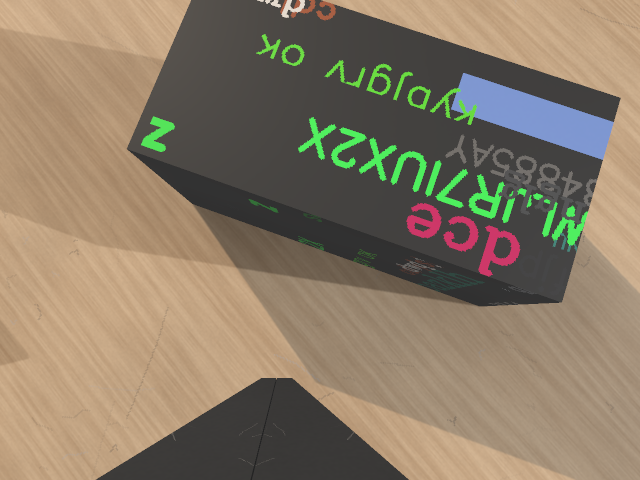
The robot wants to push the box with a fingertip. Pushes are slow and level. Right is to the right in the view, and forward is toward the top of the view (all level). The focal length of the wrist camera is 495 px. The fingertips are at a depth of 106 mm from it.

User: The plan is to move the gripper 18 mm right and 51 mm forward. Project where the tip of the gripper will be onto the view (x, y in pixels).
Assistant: [358, 169]

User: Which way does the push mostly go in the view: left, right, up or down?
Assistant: up

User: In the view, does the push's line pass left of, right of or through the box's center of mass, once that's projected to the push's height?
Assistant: Through it

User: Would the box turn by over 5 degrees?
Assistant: No.
